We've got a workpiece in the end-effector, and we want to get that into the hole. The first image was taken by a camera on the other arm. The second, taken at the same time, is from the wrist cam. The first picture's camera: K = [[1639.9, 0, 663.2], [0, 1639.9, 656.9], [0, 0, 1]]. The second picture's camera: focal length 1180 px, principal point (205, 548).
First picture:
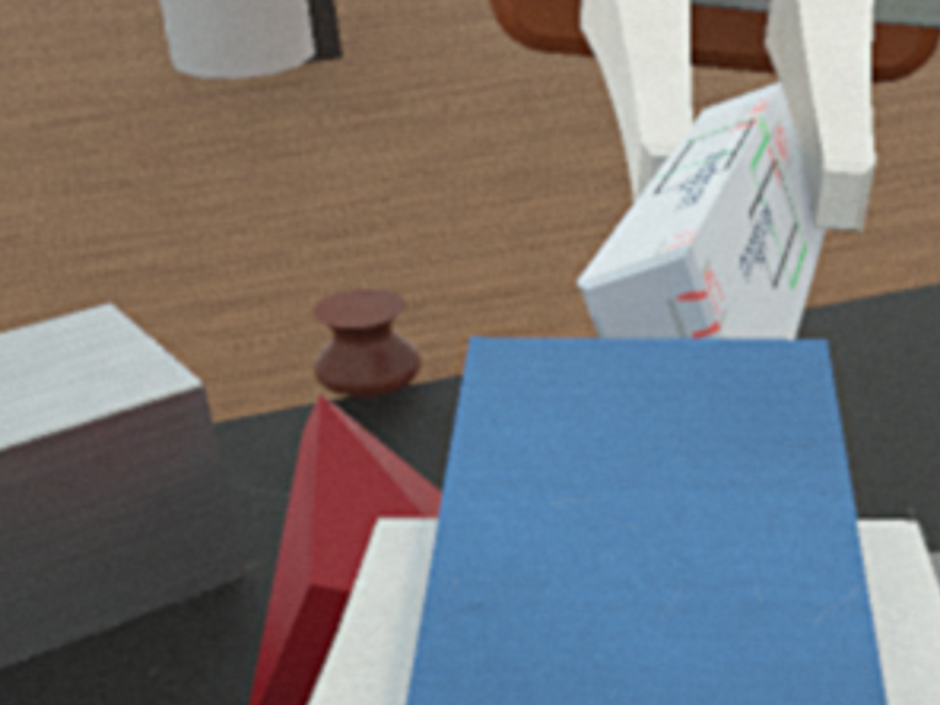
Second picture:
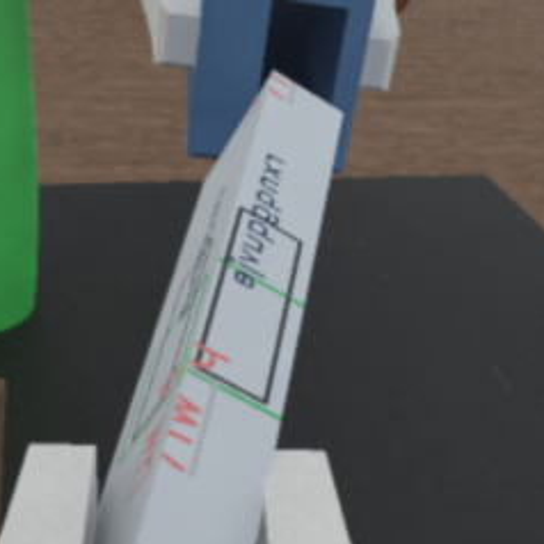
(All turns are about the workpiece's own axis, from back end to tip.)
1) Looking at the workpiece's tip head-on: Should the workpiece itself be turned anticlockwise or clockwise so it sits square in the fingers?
Clockwise
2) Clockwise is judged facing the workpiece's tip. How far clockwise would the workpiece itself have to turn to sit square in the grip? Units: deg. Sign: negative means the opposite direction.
26
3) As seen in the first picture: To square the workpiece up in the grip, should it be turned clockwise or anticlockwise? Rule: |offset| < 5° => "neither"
Clockwise
